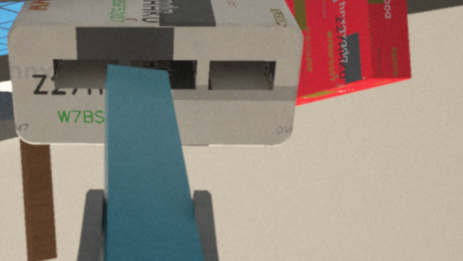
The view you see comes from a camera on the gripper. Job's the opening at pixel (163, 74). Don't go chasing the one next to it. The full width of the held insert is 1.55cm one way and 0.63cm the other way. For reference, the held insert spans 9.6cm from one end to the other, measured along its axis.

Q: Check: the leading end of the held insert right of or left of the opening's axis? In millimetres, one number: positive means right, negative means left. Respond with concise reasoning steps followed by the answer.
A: Leading end at (135, 78), opening at (163, 74)
Gap along the axis ≈ 7.5 mm
Pushed straight in, it lands at (136, 68)
Its miss has a component of 27.3 px left
Scale that way ≈ 3.73 px/mm
Offset = 27.3 / 3.73 = 7.3 mm
Final answer: -7.3

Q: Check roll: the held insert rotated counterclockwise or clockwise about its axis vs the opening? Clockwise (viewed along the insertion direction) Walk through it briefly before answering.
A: Across its leading end, its midline runs from (106, 75) to (165, 82)
Matched to the opening, that would run from (106, 79) to (165, 78)
So it's rolled about 8° clockwise
Final answer: Clockwise

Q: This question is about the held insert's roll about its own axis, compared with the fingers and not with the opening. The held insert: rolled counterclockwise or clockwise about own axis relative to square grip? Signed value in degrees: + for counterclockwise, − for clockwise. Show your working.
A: Across its leading end, its midline runs from (106, 75) to (165, 82)
Square in the fingers, that would run from (106, 79) to (165, 78)
So it's rolled about 8° clockwise
Final answer: -8

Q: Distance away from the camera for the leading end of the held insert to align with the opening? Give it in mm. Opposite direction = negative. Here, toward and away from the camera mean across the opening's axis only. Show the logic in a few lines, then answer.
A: Leading end at (135, 78), opening at (163, 74)
Gap along the axis ≈ 7.5 mm
Pushed straight in, it lands at (136, 68)
Its miss has a component of 6.5 px toward the camera
Scale that way ≈ 3.5 px/mm
Offset = 6.5 / 3.5 = 1.9 mm
Final answer: 1.9

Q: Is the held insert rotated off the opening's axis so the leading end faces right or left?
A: Left

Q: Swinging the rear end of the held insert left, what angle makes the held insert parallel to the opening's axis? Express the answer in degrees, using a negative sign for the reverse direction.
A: 3

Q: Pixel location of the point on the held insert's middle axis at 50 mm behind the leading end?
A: (144, 176)

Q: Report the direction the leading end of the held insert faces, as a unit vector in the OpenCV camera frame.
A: [-0.03, -0.51, 0.86]

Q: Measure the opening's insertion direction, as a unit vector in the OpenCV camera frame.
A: [0.03, -0.51, 0.86]

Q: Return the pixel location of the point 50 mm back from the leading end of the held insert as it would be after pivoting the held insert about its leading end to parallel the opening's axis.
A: (130, 175)
